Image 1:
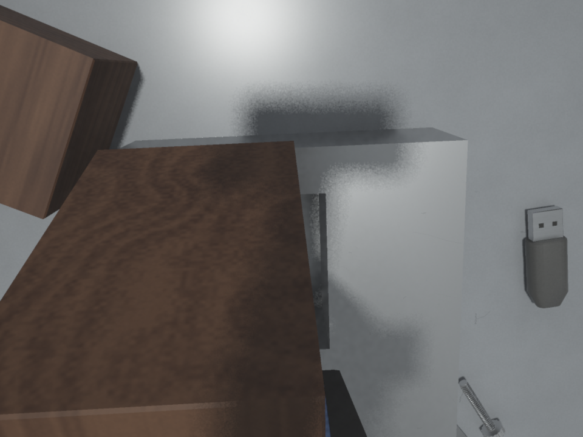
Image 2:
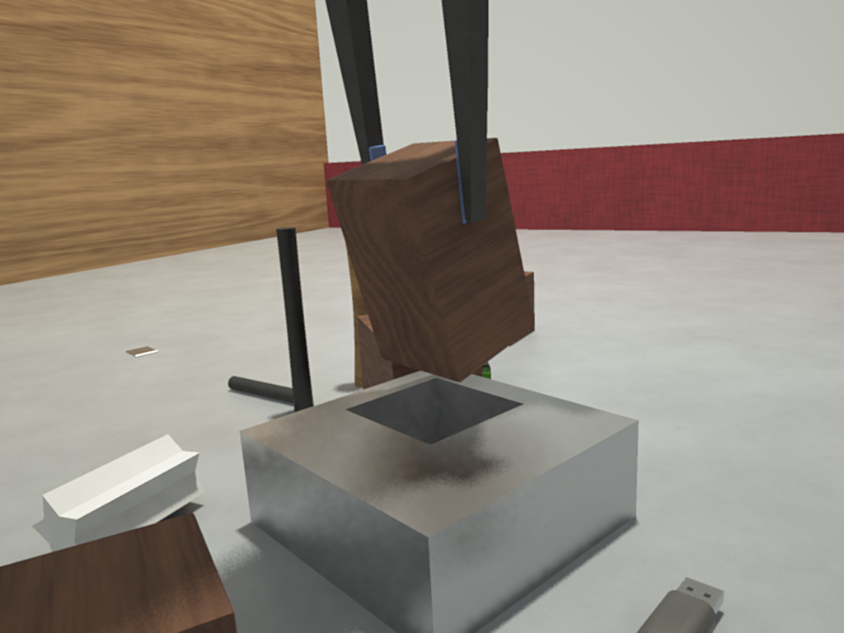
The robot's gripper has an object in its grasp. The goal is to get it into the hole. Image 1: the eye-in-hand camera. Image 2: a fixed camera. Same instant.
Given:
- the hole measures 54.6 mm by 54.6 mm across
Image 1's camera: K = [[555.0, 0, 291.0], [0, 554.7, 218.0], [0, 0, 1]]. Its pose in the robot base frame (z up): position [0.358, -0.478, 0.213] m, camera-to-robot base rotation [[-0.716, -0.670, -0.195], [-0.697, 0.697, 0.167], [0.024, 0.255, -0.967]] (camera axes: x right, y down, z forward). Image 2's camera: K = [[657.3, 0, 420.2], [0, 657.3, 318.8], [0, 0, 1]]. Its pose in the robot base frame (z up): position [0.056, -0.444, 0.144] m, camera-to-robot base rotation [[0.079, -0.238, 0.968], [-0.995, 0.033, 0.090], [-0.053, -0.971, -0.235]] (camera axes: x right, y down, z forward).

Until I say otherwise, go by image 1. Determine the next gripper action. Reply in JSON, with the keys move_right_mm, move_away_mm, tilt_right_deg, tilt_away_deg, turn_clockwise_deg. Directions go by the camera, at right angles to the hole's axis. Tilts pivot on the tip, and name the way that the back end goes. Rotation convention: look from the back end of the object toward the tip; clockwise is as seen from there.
{"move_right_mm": 15.1, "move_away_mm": 19.9, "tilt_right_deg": -5, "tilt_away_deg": -15, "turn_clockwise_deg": 0}
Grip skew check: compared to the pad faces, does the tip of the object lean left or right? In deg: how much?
left, 0.6 degrees
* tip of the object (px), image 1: (207, 227)
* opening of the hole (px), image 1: (245, 277)
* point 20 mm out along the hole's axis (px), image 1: (241, 302)
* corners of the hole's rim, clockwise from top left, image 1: (153, 201), (325, 193), (329, 348), (170, 356)
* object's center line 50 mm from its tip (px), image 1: (185, 355)
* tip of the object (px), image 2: (457, 343)
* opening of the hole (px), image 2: (433, 406)
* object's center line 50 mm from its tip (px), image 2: (431, 241)
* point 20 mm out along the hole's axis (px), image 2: (431, 362)
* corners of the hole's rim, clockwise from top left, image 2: (344, 409), (436, 377), (524, 403), (430, 444)
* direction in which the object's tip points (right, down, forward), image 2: [0.24, 0.88, 0.41]
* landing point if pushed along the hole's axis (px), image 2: (459, 388)
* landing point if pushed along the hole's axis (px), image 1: (215, 209)
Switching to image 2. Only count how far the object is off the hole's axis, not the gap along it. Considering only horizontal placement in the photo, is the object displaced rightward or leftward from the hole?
It's displaced rightward.
